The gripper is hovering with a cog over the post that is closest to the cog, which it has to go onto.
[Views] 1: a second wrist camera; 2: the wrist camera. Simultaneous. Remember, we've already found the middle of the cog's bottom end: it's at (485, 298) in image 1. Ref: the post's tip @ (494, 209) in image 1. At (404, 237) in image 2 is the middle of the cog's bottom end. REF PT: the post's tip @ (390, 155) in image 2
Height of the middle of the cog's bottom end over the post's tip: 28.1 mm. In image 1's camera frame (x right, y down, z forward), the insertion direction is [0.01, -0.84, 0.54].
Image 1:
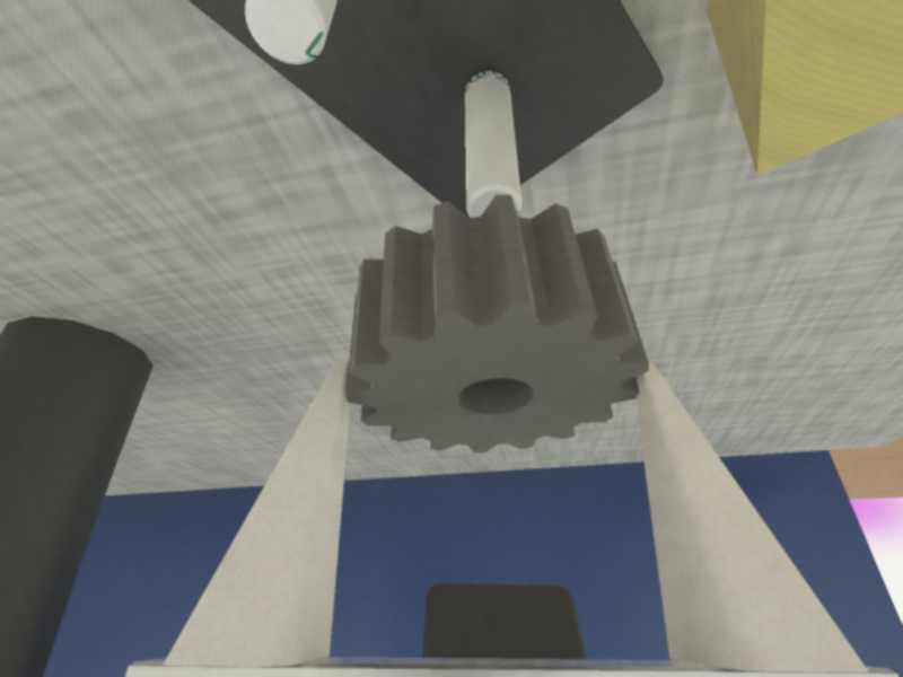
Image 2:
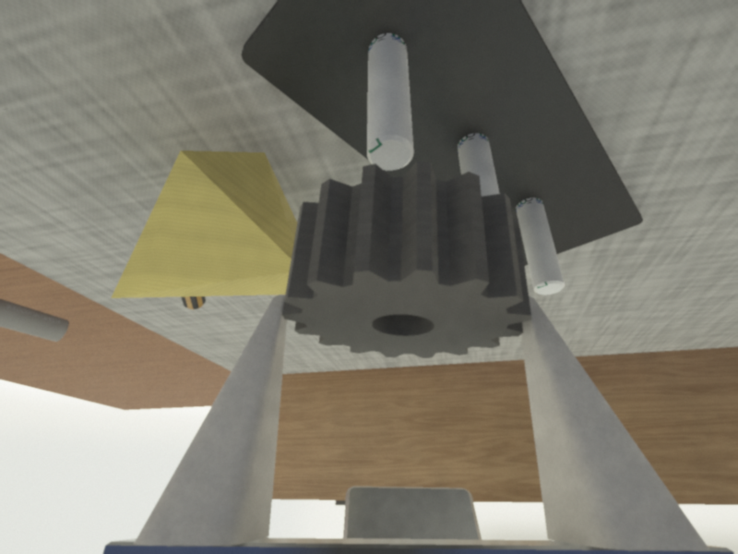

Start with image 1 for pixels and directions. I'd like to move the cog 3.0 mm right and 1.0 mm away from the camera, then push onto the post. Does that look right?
No. Tilt the cog's rear end 3 deg left and 2 deg away from the camera, pivoting on its leading end. Then make that move, and guide it straight on.
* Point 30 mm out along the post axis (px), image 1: (499, 308)
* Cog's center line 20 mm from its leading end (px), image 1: (493, 380)
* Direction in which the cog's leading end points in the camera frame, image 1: [-0.04, -0.82, 0.57]
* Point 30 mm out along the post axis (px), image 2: (392, 242)
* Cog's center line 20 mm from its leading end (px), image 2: (403, 310)
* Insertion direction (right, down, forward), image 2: [0.01, -0.87, 0.49]
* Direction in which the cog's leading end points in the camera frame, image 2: [0.06, -0.89, 0.45]
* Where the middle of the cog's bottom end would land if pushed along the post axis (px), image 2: (400, 157)
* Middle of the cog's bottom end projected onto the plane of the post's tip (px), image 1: (481, 207)
